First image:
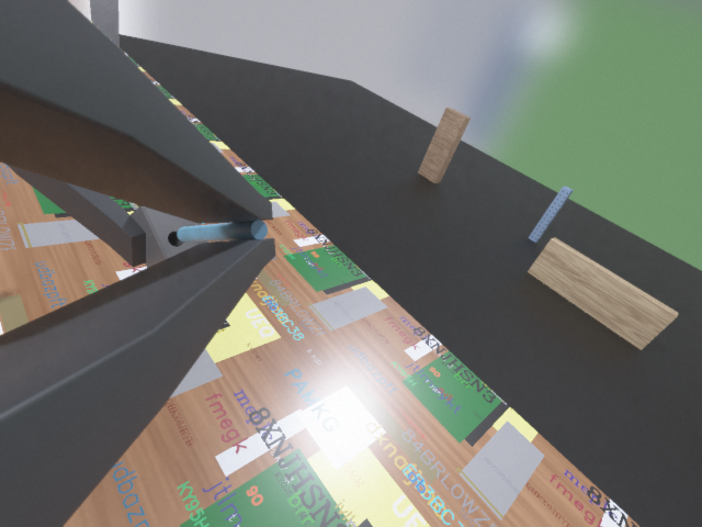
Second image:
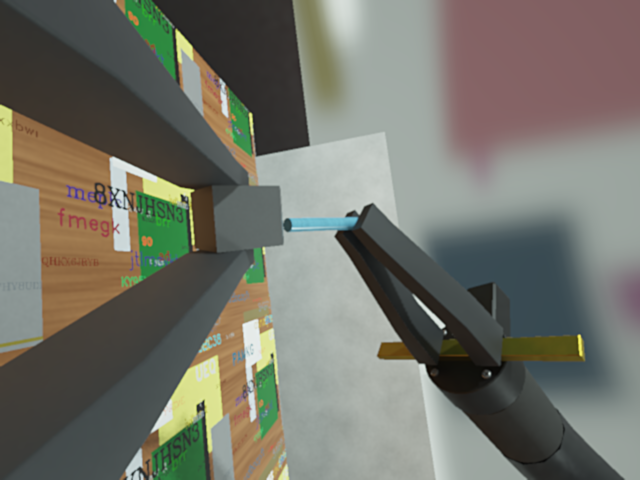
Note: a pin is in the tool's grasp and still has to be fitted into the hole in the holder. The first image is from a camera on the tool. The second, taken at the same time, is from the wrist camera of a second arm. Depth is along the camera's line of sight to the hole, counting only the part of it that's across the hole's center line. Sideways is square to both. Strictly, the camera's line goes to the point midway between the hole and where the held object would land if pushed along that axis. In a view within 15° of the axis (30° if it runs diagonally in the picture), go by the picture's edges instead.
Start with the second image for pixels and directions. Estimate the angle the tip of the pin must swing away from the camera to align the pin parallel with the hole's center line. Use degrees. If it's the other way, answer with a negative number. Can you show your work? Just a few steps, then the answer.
Tip at (287, 225)
30 mm back along its center line: (334, 223)
If it were straight, that would be at (341, 221)
The difference has a component of 6.1 px further from the camera
At about 1.27 px/mm, that's 6.1 / 1.27 = 4.8 mm
Its back end leans asin(4.8 / 30) = 9° that way, so its tip points nearer to the camera
Answer: 9
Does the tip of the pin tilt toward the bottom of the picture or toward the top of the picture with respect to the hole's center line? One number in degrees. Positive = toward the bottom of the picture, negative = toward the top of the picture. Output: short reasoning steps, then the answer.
Tip at (287, 225)
30 mm back along its center line: (334, 223)
If it were straight, that would be at (341, 221)
The difference has a component of 2.3 px toward the bottom of the picture
At about 2.04 px/mm, that's 2.3 / 2.04 = 1.1 mm
Its back end leans asin(1.1 / 30) = 2° that way, so its tip points toward the top of the picture
Answer: -2
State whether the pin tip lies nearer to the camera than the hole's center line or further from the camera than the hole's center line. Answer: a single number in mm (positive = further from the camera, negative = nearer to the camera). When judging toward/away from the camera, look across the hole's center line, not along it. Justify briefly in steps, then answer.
The second image: tip at (287, 225), hole at (263, 224)
The first image: tip at (184, 234), hole at (176, 239)
Let g be the gap along the axis, d the offset away from the second image's camera, and s the offset downward in the second image
s ≈ 0.9 mm
In the second image it looks 10.4 mm out along the axis: 0.9 g - 0.44 d = 10.4
In the first image it looks -0.3 mm across the axis (down is positive): 0.99 d - 0.14 s = -0.3
Solving: g = 11.5 mm, d = -0.2 mm
Answer: -0.2
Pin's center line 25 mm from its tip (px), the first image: (212, 232)
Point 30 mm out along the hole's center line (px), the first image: (205, 225)
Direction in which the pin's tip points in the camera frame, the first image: [-0.73, -0.03, 0.69]
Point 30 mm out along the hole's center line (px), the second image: (321, 220)
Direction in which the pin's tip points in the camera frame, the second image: [-0.71, 0.05, -0.70]
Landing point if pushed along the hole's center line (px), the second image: (263, 226)
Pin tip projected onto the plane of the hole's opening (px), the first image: (174, 239)
